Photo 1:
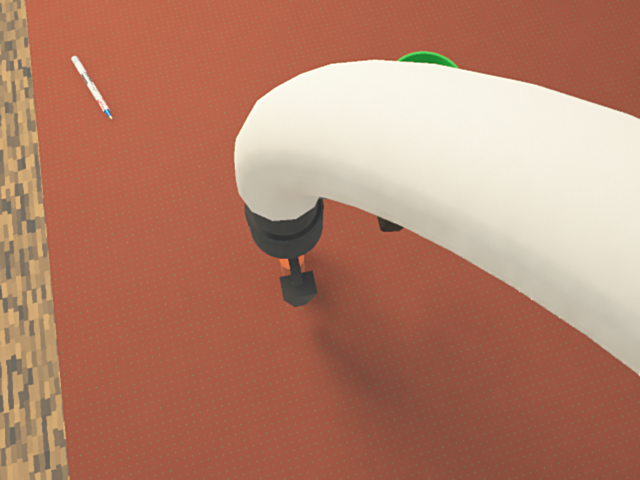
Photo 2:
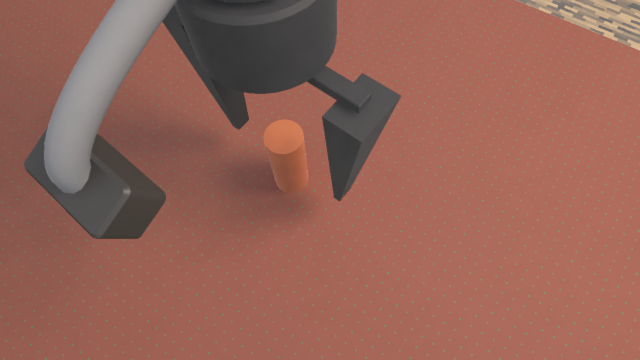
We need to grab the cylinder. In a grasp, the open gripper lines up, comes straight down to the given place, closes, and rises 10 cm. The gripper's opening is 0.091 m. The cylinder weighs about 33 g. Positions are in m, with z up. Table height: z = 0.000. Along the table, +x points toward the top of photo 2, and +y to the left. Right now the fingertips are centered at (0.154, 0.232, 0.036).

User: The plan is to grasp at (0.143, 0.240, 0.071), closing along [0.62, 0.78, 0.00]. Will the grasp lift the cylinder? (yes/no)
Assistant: no
